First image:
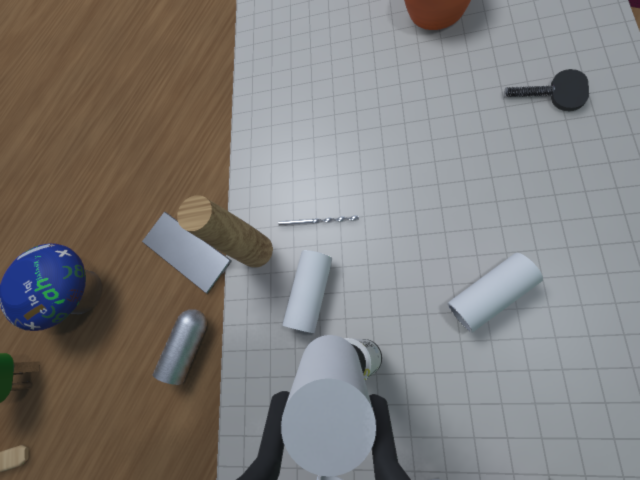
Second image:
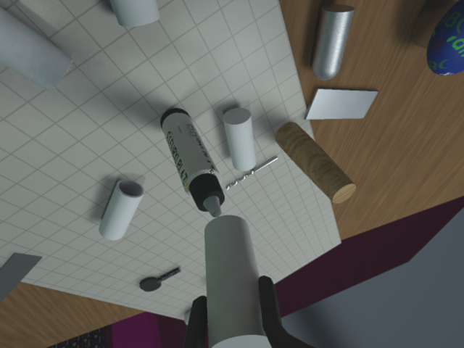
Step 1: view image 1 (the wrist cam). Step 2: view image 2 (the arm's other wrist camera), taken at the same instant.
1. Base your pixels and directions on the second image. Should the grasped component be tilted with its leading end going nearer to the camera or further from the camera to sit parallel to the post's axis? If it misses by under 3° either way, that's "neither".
Nearer
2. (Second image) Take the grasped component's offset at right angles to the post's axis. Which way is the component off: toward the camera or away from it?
Away from the camera, 0.8 mm.
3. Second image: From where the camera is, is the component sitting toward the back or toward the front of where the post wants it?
back
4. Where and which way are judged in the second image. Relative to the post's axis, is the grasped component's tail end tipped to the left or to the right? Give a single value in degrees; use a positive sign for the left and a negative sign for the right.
13
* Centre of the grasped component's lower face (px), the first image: (330, 364)
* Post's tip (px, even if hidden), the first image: (338, 365)
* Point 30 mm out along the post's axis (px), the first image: (316, 372)
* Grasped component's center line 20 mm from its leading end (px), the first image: (329, 386)
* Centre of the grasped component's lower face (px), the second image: (226, 230)
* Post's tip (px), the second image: (216, 214)
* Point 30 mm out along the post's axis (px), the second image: (244, 277)
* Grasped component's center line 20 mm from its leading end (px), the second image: (232, 274)
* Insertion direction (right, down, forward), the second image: [-0.37, -0.64, 0.67]
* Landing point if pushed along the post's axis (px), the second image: (219, 213)
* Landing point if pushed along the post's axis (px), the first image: (335, 362)
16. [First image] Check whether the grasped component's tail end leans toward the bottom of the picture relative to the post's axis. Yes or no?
Yes
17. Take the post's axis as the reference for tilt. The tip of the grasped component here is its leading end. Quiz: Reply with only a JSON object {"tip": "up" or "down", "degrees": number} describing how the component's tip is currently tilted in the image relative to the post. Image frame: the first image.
{"tip": "up", "degrees": 12}
